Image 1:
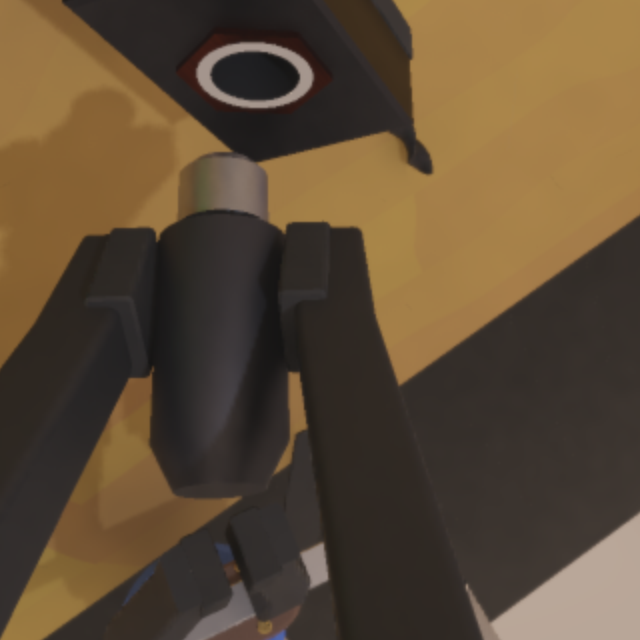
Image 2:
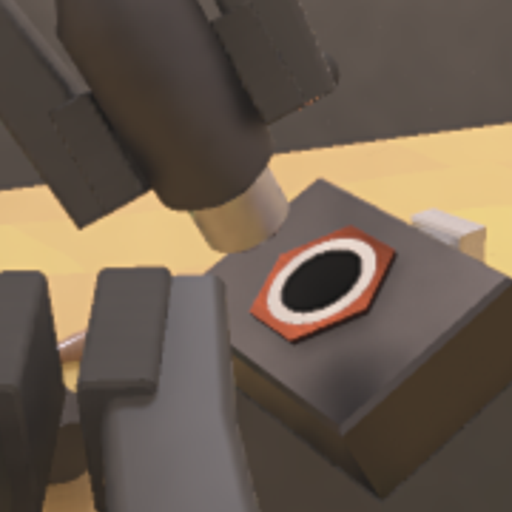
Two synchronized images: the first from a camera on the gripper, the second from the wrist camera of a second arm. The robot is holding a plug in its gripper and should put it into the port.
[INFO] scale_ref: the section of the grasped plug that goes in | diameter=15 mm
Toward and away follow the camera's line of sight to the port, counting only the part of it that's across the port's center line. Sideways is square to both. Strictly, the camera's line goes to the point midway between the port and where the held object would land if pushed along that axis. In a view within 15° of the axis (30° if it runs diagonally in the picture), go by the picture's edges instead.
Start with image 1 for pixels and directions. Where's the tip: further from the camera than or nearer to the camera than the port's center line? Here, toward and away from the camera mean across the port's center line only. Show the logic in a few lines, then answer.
Image 1: tip at (223, 166), port at (255, 76)
Image 2: tip at (252, 231), port at (321, 280)
Let g be the gap along the axis, d the offset away from image 1's camera, and s the offset to the right in image 1
s ≈ -4.9 mm
In image 1 it looks 15.5 mm out along the axis: 0.83 g + 0.56 d + 0.01 s = 15.5
In image 2 it looks 12.8 mm out along the axis: 0.82 g - 0.56 d - 0.14 s = 12.8
Solving: g = 16.8 mm, d = 2.9 mm
Answer: Further
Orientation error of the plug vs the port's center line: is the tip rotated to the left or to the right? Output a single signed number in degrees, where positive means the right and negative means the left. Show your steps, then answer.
Tip at (223, 166)
50 mm back along its center line: (220, 463)
If it were straight, that would be at (212, 463)
The difference has a component of 8.0 px to the right
At about 6.88 px/mm, that's 8.0 / 6.88 = 1.2 mm
Its back end leans asin(1.2 / 50) = 1° that way, so its tip points to the left
Answer: -1
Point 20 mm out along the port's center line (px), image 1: (253, 175)
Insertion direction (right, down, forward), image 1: [-0.05, -0.89, 0.45]
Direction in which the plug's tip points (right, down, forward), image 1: [-0.07, -0.90, 0.44]
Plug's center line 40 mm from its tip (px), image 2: (139, 37)
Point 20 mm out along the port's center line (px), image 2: (270, 195)
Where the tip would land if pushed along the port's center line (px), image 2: (296, 301)
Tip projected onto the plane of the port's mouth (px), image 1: (227, 84)
